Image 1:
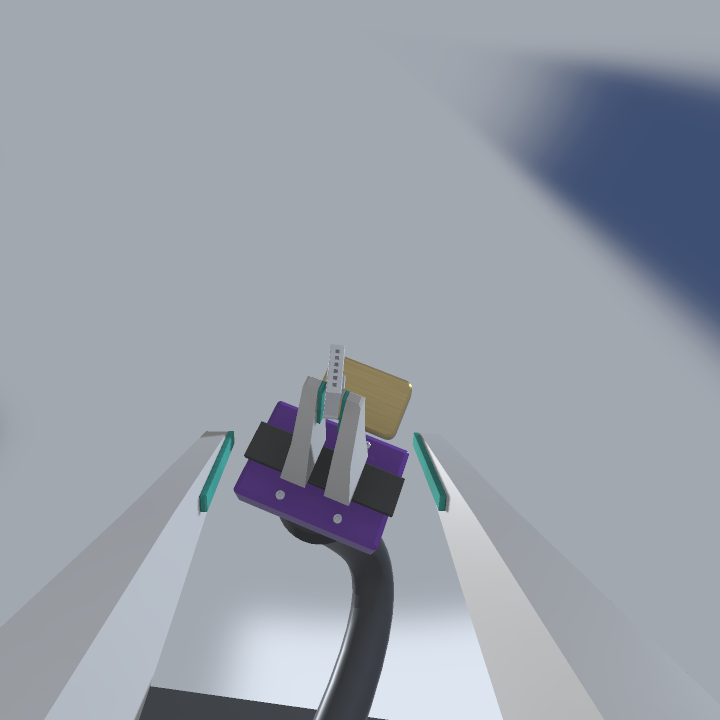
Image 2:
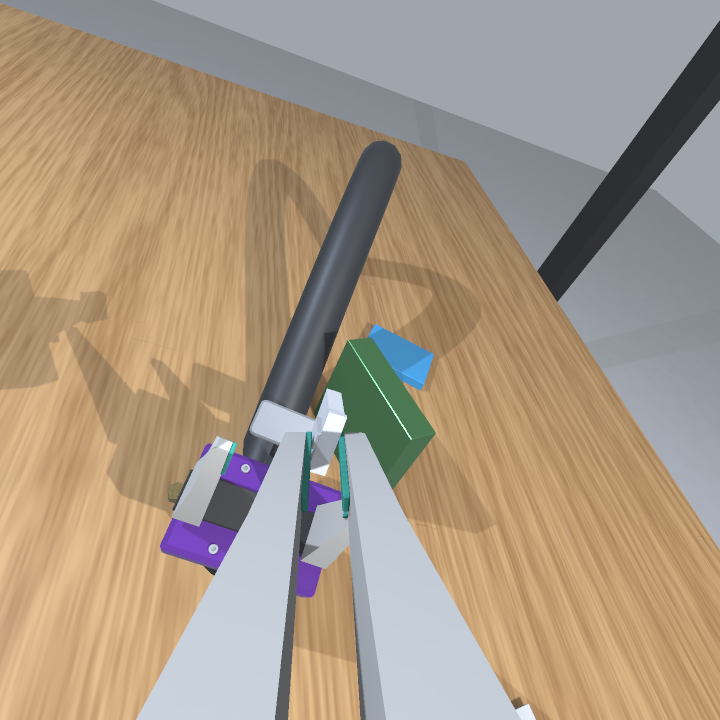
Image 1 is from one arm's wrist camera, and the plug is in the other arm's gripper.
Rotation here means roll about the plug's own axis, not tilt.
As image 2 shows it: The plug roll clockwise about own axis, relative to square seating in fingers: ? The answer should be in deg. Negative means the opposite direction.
18

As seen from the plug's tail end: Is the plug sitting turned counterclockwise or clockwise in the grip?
clockwise
